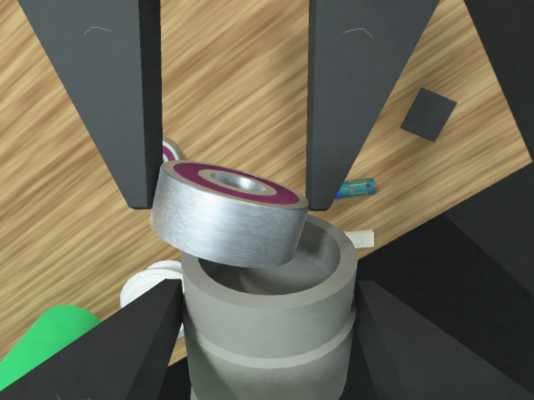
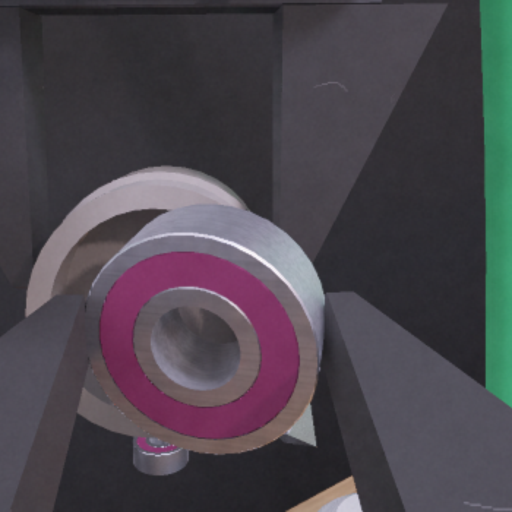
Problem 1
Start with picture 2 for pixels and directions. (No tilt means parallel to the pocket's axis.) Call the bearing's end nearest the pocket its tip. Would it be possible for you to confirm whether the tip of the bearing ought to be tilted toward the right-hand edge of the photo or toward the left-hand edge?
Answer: It ought to be tilted toward the left-hand edge.
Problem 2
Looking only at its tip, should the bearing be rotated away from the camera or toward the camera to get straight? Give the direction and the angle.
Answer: Away from the camera, 14°
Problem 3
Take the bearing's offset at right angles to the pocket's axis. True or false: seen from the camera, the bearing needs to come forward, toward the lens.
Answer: False
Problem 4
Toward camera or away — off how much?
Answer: 4 mm toward the camera.
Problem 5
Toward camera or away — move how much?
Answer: 4 mm away from the camera.
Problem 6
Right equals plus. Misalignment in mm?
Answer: 11 mm
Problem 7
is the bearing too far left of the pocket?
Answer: no
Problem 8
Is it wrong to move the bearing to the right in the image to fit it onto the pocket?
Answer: Yes
